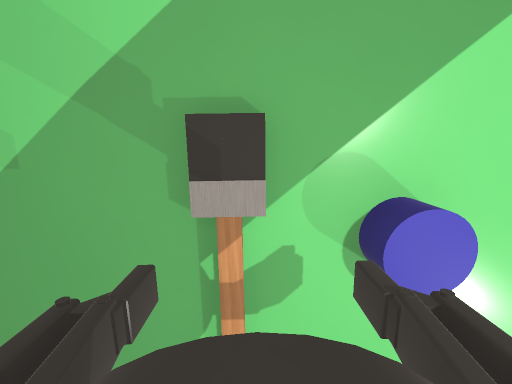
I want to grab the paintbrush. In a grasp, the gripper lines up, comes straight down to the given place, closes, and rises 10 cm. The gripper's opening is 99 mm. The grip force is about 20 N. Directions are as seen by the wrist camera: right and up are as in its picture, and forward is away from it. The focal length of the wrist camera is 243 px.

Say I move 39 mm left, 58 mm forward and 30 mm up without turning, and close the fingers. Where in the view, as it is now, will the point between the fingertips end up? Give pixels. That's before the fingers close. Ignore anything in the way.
(203, 212)

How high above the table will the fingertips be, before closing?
5 mm

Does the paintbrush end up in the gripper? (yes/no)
yes

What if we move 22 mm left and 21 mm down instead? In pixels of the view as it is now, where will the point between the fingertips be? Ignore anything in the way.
(211, 322)

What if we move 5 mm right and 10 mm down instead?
(265, 300)

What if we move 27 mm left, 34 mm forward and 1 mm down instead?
(214, 263)

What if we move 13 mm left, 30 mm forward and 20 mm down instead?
(234, 296)

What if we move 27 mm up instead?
(255, 227)

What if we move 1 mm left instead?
(253, 281)

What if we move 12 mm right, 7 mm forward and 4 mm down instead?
(279, 285)

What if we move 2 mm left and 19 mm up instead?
(251, 244)
